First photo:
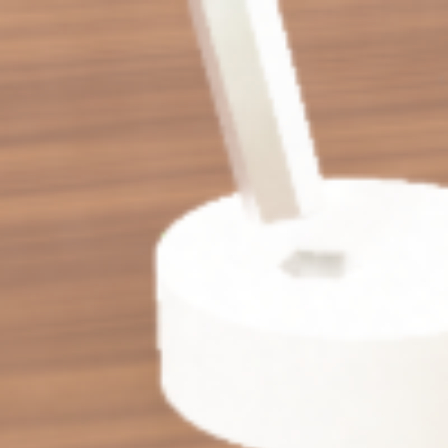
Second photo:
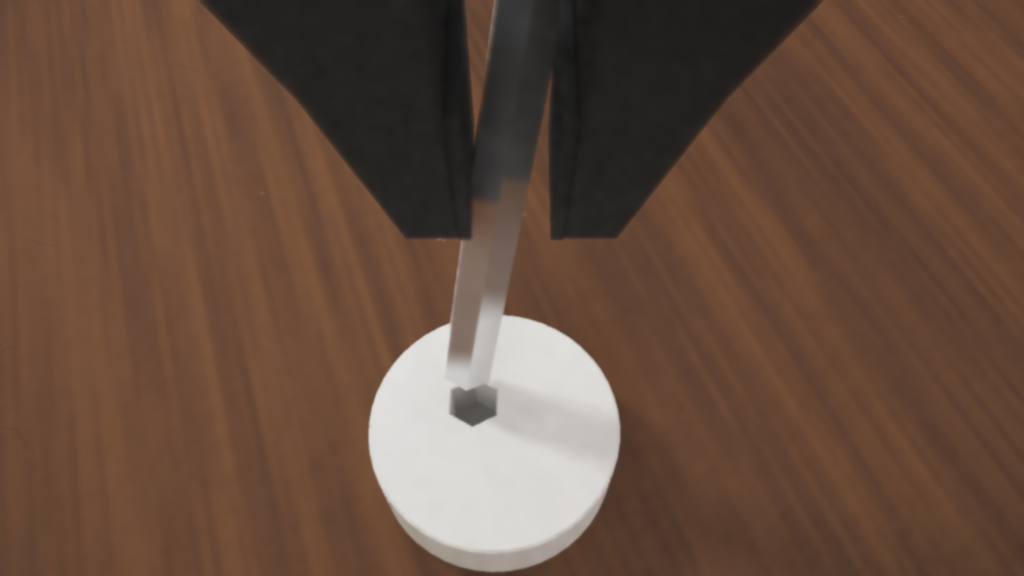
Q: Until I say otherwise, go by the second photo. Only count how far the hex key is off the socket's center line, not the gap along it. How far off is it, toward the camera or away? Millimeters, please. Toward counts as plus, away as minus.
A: -3.0 mm

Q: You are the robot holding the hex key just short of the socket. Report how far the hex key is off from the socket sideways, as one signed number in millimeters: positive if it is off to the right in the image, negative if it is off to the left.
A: -0.6 mm

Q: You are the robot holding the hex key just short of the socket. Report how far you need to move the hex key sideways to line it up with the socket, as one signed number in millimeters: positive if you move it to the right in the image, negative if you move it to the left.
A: +0.6 mm

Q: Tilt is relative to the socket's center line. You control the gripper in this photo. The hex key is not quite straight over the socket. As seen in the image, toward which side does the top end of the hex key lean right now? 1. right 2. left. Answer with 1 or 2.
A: 1

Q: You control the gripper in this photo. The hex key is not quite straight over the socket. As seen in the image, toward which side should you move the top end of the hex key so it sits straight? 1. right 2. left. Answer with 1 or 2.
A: 2

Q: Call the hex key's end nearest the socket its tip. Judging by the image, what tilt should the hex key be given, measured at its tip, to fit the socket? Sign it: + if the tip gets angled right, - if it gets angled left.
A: 10.3°

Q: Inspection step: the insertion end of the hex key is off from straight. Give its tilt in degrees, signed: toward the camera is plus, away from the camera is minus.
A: 13.8°

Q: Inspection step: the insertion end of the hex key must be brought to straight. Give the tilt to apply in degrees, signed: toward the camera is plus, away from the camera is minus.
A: -13.8°

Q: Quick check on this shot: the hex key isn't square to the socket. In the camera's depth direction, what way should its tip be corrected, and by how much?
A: Away from the camera, 13.8°
